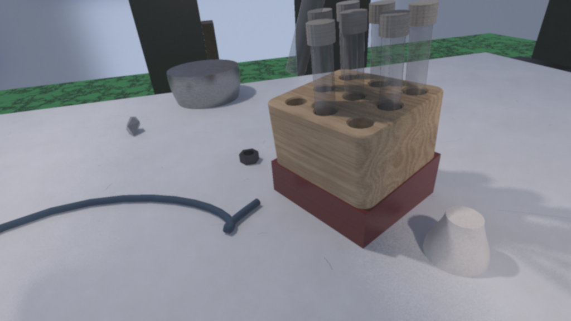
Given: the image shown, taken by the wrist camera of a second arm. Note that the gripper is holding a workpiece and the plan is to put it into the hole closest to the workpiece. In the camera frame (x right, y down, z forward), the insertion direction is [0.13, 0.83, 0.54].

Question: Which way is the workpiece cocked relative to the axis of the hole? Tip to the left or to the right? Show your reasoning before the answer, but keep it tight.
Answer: Tip at (295, 72)
30 mm back along its center line: (305, 30)
If it were straight, that would be at (290, 29)
The difference has a component of 15.2 px to the right
At about 1.46 px/mm, that's 15.2 / 1.46 = 10.4 mm
Its back end leans asin(10.4 / 30) = 20° that way, so its tip points to the left
Answer: left
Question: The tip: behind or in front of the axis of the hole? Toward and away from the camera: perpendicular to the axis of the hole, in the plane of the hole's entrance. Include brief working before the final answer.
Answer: Tip at (295, 72), hole at (296, 100)
Gap along the axis ≈ 24.9 mm
Pushed straight in, it lands at (298, 103)
Its miss has a component of 2.9 px toward the viewer
Scale that way ≈ 0.49 px/mm
Offset = 2.9 / 0.49 = 5.9 mm
Answer: in front
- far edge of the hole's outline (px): (296, 97)
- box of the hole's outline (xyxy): [286, 96, 306, 105]
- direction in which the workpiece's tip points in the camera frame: [-0.23, 0.81, 0.54]
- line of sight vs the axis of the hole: 68°
